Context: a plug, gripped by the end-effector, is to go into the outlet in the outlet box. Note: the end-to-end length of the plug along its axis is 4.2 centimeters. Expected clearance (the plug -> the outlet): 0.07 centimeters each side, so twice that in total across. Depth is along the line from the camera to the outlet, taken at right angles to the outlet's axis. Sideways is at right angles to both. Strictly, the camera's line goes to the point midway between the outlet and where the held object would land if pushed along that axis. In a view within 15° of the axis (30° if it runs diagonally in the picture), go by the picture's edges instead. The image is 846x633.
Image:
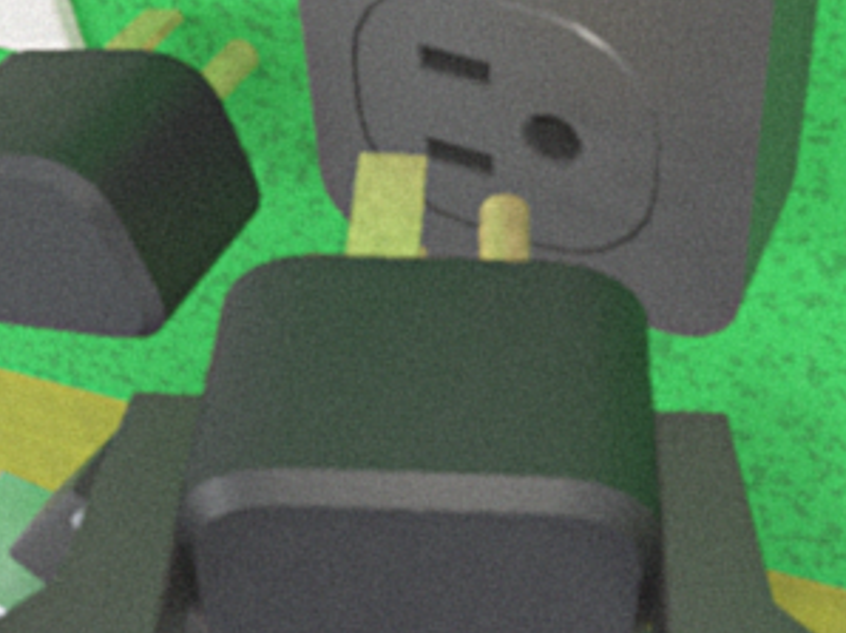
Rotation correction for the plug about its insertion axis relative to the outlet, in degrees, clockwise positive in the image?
-3

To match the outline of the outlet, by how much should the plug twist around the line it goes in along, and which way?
Anticlockwise, 3°.

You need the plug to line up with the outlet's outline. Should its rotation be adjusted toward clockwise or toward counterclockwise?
It should be adjusted toward counterclockwise.

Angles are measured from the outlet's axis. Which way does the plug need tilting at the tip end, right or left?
Right

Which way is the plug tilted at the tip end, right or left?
Left

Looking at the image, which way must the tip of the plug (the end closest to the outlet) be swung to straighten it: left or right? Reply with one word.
right
